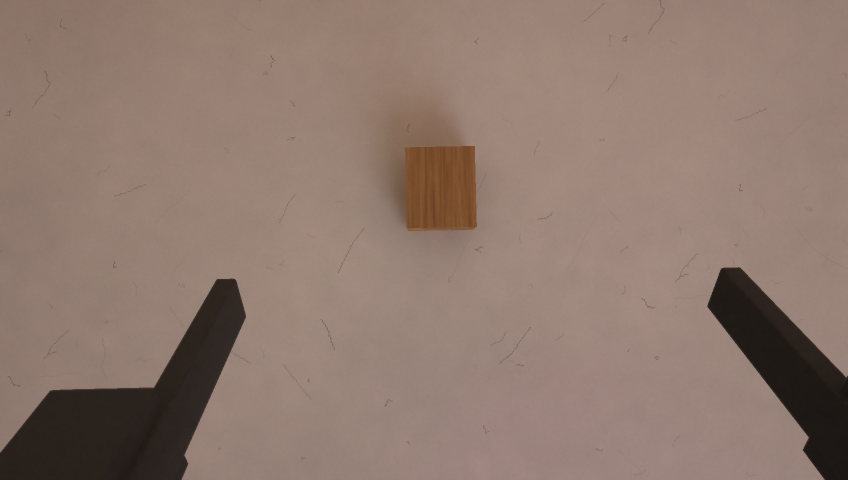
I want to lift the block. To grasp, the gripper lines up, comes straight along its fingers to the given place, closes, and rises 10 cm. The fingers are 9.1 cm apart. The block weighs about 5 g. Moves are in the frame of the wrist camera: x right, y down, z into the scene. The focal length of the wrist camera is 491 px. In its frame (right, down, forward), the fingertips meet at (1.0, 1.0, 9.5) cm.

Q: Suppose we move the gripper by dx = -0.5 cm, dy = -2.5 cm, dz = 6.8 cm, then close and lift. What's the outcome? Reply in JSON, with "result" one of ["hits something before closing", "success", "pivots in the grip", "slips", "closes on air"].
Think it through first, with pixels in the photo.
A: Open fingertips: (304, 198) and (578, 192)
Their height above the table: 1.0 cm
Way in: clear.
The fingers overlap it by 0.8 cm from their tips.
Width at the pads: 2.2 cm
Once gripped, the pads press on it head-on.
Weight: about 5 g
Center of mass: (440, 190)
The pads can hold that.
Answer: {"result": "success"}

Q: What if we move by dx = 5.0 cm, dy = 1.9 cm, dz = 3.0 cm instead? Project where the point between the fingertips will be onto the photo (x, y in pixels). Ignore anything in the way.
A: (662, 352)

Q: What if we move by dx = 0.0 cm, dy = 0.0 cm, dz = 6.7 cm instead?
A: (455, 269)

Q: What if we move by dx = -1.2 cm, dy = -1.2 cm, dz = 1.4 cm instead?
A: (418, 228)

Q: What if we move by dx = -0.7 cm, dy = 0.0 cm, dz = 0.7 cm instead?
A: (441, 287)
